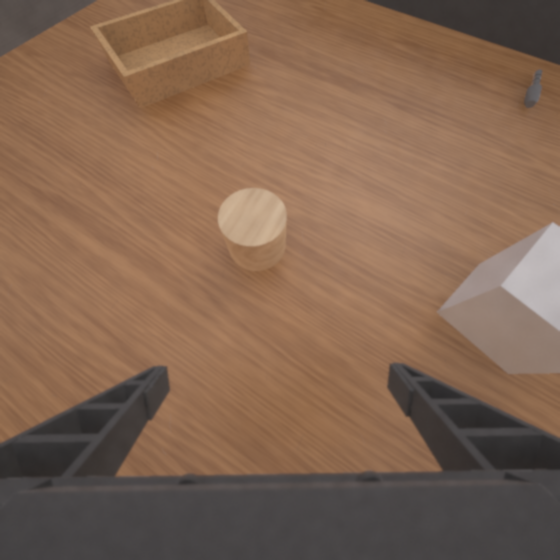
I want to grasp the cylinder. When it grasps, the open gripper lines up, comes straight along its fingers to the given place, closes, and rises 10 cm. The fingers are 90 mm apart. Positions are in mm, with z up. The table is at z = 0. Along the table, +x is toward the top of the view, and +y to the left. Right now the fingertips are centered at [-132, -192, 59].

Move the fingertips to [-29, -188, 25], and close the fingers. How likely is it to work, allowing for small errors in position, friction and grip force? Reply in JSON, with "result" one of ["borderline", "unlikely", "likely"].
{"result": "likely"}
